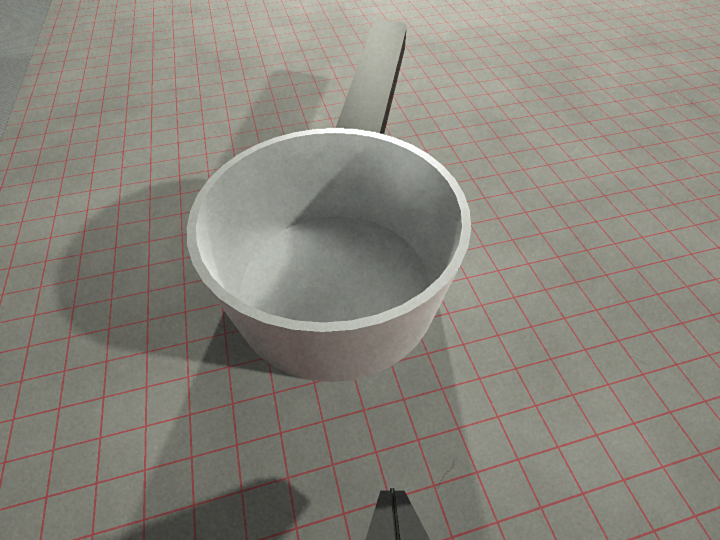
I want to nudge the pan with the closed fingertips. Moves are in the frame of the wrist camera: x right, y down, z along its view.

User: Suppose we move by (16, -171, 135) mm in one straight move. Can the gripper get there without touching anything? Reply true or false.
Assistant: false

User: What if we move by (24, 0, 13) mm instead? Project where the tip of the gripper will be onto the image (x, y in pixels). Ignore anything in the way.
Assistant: (459, 480)

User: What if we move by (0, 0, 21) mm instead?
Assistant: (387, 469)
